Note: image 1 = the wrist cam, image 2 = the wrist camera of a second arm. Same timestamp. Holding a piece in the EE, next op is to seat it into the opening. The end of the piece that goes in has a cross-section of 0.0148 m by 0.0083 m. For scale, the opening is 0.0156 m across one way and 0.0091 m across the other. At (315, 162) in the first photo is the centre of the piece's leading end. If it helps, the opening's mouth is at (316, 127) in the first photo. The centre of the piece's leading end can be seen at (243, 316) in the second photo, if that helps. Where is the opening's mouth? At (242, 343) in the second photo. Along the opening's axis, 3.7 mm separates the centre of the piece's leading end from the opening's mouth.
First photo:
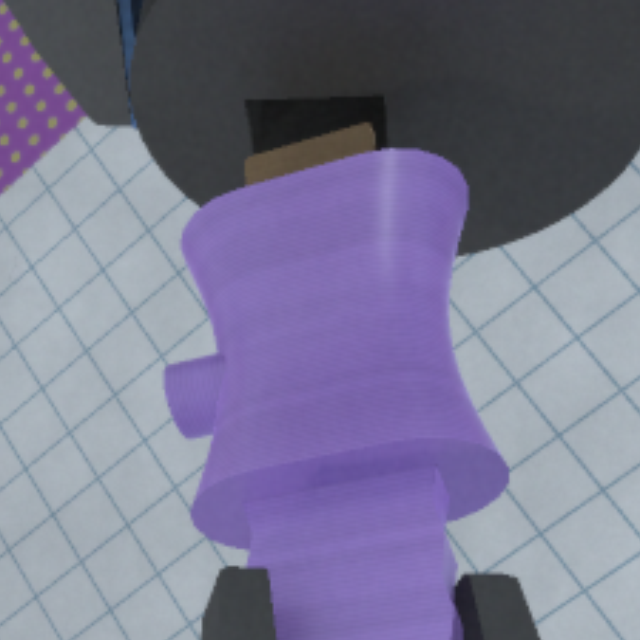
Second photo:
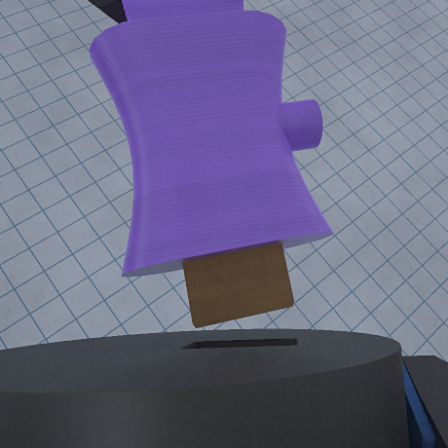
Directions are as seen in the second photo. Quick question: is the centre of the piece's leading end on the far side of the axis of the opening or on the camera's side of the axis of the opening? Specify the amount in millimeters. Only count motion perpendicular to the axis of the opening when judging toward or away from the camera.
far side, 1.7 mm
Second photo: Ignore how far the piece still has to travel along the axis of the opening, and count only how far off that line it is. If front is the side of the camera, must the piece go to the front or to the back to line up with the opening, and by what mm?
To the front, 1.7 mm.
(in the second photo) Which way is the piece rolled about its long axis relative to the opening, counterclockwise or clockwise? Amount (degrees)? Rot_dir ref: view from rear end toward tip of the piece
counterclockwise, 10.7 deg
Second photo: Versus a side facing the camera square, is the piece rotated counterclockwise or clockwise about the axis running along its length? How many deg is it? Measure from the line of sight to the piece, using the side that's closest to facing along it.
counterclockwise, 4.2 deg
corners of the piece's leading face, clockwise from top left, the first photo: (247, 157), (367, 122), (382, 166), (266, 199)
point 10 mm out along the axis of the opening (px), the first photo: (307, 197)
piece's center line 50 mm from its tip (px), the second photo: (187, 21)
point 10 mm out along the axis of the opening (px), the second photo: (241, 273)
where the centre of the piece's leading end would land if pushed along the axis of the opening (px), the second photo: (243, 341)
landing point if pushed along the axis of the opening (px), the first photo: (318, 136)
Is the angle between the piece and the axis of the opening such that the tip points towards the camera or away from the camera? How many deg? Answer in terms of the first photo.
away, 2.6 deg
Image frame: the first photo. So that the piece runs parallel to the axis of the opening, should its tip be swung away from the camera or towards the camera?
towards
